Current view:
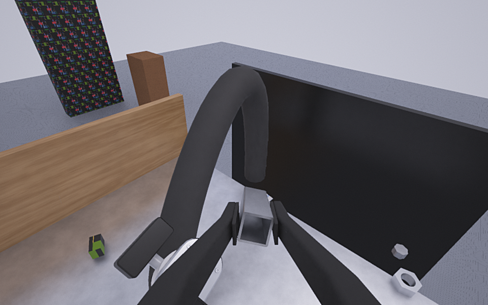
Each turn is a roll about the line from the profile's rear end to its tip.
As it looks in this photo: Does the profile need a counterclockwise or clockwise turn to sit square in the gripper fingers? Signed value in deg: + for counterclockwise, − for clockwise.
14

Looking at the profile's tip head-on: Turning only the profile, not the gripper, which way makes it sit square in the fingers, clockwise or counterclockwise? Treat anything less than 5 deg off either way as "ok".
Clockwise
